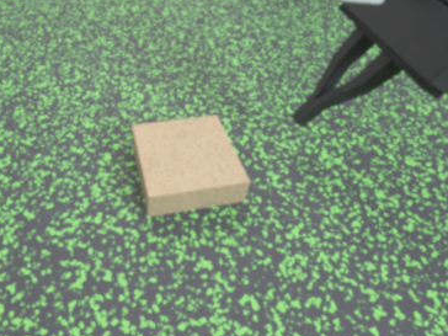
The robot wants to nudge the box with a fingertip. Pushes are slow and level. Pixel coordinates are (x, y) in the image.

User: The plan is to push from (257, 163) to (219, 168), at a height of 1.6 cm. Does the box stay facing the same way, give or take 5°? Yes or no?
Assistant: No
